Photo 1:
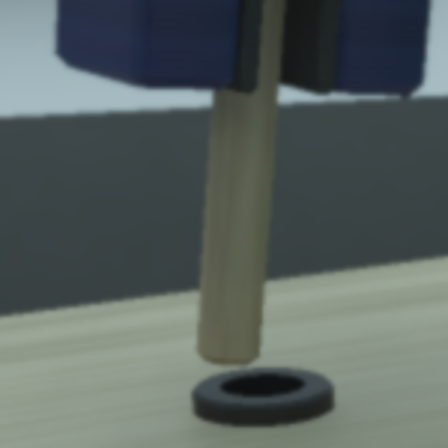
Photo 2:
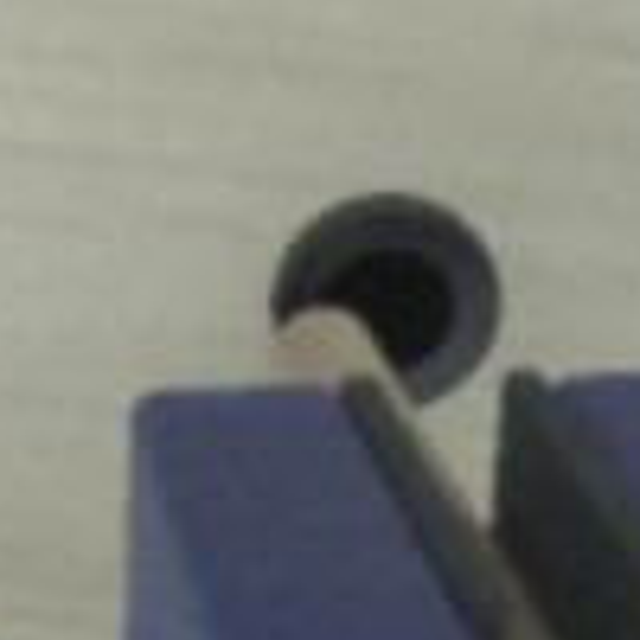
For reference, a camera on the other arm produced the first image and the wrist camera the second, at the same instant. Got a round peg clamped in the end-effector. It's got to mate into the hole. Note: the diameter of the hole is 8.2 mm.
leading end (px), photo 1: [227, 361]
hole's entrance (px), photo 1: [262, 385]
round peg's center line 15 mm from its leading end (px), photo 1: [238, 202]
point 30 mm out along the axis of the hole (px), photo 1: [246, 70]
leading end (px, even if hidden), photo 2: [317, 351]
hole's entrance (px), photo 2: [387, 312]
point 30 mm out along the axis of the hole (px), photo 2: [445, 529]
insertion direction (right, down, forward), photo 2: [0.11, -0.41, 0.91]
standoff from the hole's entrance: 3.4 mm
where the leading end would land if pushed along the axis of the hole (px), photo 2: [313, 330]
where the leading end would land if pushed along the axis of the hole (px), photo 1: [229, 395]
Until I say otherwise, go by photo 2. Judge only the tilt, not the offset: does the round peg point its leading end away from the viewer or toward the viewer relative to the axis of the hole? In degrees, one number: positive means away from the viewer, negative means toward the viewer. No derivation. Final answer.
-2
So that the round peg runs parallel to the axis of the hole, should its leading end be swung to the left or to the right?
right
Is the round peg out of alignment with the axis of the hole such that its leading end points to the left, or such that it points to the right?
left
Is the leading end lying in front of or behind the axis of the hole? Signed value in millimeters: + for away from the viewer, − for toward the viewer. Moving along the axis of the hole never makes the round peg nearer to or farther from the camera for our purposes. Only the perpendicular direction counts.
0.1
